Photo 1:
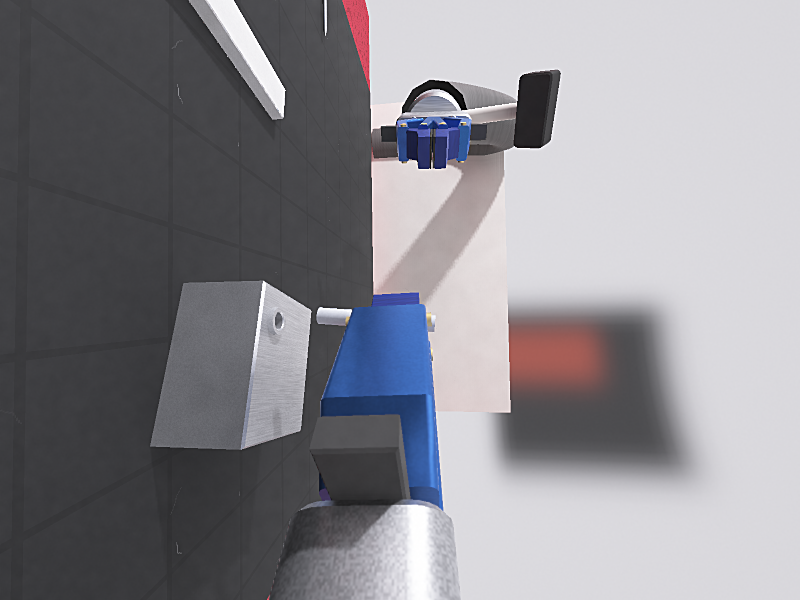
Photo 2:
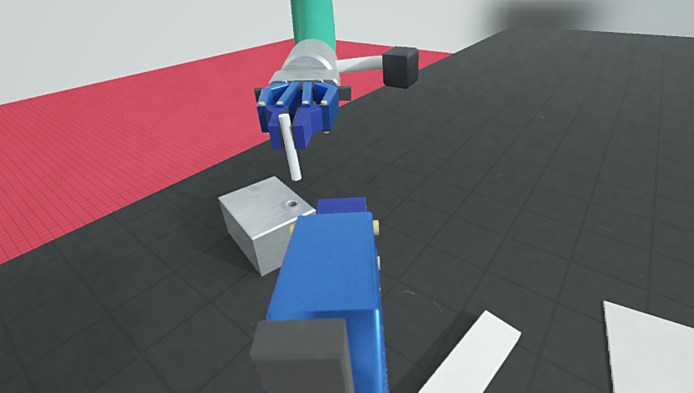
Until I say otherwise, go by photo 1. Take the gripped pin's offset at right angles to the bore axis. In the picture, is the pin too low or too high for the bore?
It's too high in the picture.

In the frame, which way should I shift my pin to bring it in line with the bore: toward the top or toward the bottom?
bottom

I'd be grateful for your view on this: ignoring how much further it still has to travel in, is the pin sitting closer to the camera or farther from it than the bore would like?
closer

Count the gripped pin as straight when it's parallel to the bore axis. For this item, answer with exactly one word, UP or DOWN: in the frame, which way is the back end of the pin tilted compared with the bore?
DOWN

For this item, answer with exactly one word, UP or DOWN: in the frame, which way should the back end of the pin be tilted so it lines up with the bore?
UP
